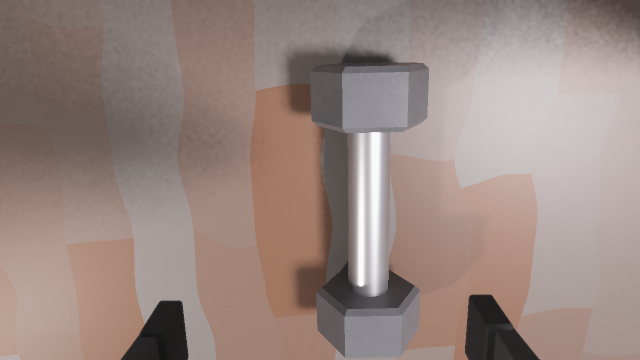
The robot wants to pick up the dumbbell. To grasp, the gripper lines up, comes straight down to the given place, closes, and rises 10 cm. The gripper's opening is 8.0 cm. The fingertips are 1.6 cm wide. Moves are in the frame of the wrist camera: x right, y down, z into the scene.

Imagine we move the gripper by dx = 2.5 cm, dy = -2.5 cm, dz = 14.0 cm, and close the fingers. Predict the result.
It's held firmly, and lifts cleanly.

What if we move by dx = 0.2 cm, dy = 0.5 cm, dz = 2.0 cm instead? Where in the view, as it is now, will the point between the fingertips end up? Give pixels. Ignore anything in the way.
[331, 322]

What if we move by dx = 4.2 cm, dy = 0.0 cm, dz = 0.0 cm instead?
[473, 327]

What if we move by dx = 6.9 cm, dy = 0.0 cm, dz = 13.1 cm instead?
[444, 253]

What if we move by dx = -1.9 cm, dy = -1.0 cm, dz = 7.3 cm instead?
[281, 253]

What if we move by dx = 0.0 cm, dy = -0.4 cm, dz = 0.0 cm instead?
[325, 312]

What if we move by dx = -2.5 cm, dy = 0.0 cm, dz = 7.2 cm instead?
[266, 275]

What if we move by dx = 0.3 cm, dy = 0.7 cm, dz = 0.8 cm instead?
[337, 340]
